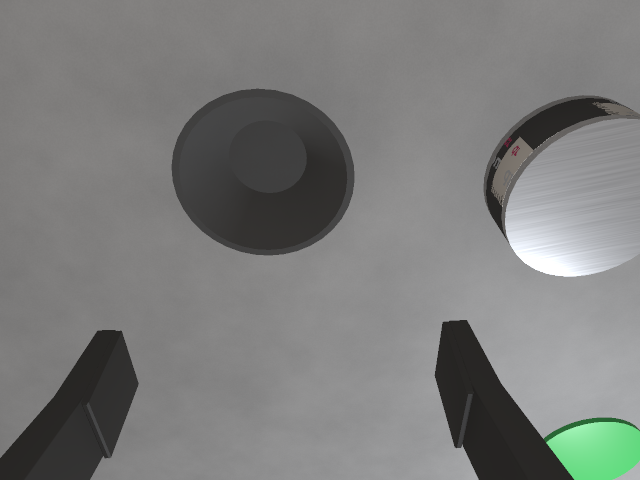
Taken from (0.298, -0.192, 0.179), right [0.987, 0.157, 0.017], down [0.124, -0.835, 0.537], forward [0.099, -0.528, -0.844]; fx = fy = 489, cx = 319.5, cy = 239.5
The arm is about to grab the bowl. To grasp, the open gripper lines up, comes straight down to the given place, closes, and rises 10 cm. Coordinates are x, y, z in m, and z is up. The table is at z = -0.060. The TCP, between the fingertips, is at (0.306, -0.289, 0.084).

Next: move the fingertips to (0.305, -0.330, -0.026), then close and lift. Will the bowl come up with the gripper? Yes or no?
No
